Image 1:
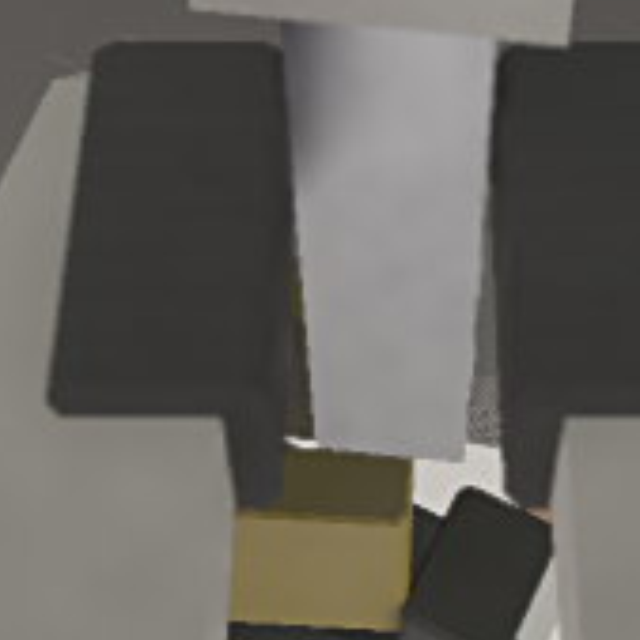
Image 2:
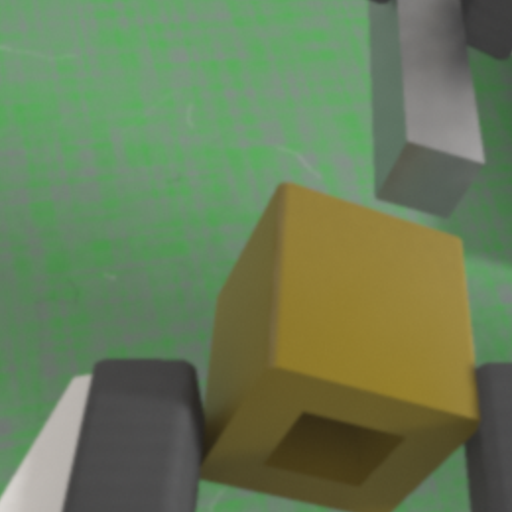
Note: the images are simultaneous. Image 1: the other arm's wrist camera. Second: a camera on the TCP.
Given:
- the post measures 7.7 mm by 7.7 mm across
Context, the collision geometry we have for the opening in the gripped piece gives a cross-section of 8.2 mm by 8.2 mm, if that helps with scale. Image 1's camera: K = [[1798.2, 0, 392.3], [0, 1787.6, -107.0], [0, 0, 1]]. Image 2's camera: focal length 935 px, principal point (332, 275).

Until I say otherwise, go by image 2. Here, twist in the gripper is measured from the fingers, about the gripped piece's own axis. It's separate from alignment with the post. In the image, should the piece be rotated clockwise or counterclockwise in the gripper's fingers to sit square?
counterclockwise
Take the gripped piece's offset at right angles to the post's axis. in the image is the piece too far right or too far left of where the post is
too far left
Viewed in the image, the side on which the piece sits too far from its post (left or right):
Left
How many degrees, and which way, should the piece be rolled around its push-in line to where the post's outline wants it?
4° counterclockwise.
